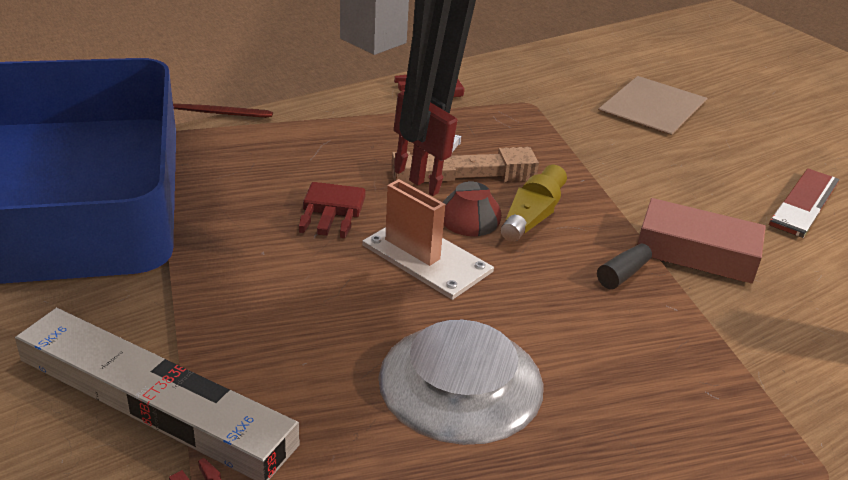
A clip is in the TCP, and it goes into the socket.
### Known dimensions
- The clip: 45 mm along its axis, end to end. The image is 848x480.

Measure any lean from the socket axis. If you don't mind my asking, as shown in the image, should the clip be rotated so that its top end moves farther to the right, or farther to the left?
Its top end should move 4° farther to the left.
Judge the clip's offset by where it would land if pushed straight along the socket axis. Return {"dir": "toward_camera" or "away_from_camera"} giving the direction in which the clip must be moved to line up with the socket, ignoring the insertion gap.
{"dir": "away_from_camera"}
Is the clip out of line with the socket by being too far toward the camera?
Yes
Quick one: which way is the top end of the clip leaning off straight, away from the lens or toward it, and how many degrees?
Toward the lens, 4°
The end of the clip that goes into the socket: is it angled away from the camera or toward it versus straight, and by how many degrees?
Away from the camera, 4°
